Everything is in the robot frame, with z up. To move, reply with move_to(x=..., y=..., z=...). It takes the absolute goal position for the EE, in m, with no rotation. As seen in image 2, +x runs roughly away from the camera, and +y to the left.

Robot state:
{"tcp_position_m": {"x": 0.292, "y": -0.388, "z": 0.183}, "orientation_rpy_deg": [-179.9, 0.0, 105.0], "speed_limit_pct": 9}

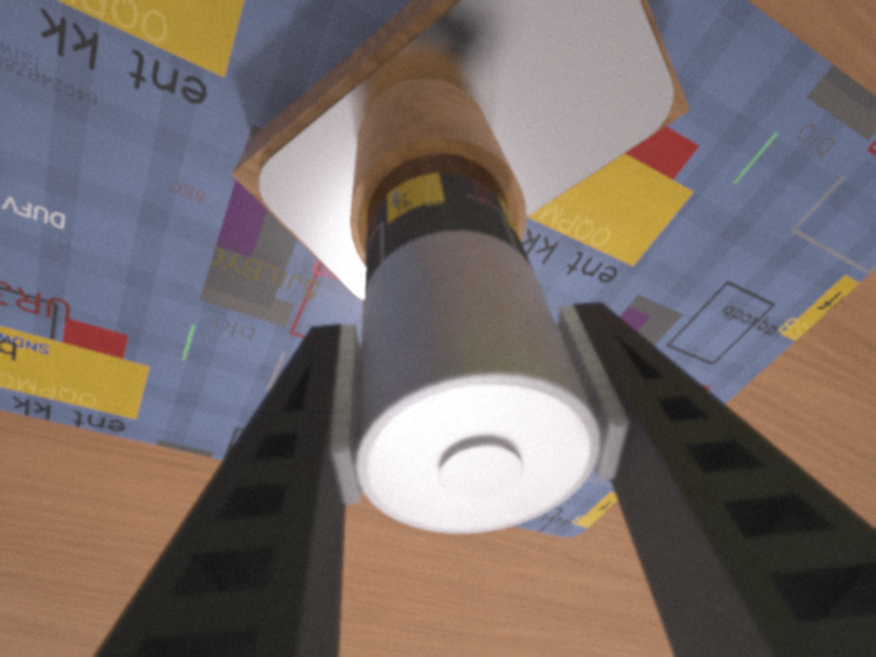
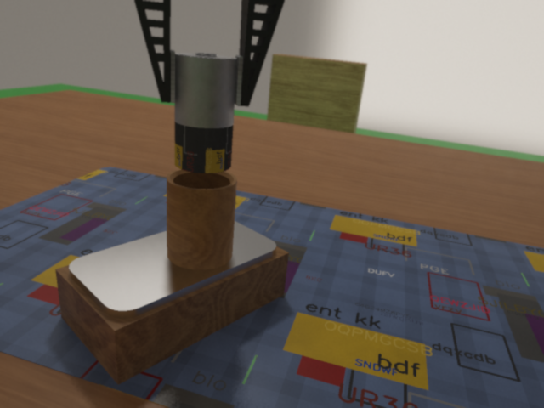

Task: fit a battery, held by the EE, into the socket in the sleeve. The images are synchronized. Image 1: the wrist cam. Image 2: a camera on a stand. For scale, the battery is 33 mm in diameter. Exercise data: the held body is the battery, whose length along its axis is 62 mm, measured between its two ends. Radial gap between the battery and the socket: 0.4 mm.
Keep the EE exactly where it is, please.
move_to(x=0.292, y=-0.388, z=0.183)
